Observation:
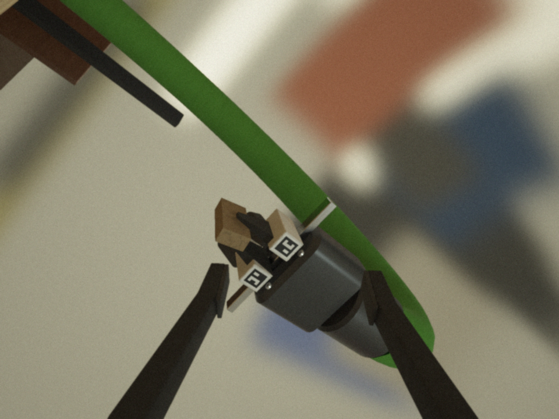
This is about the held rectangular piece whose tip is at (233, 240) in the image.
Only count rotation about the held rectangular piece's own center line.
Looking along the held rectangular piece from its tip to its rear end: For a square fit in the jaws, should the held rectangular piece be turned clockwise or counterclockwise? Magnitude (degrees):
clockwise, 12 degrees
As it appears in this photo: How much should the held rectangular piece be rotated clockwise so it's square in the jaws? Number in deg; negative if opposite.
12
